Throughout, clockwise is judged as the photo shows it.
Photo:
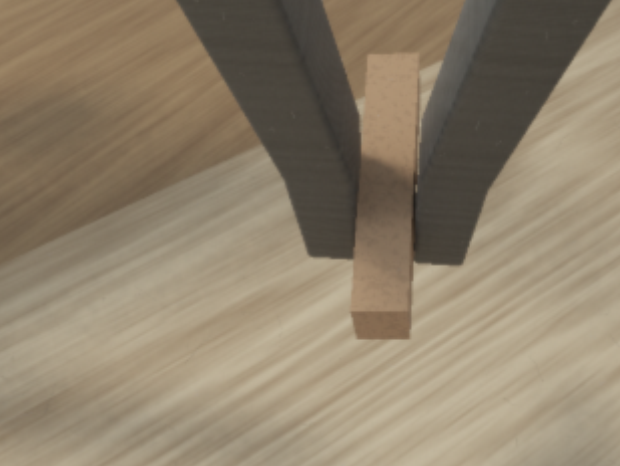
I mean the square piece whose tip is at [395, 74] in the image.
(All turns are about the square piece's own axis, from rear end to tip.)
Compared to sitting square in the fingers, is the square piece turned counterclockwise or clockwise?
Counterclockwise

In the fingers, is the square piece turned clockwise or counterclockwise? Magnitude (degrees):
4° counterclockwise

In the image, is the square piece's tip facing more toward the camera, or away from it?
Away
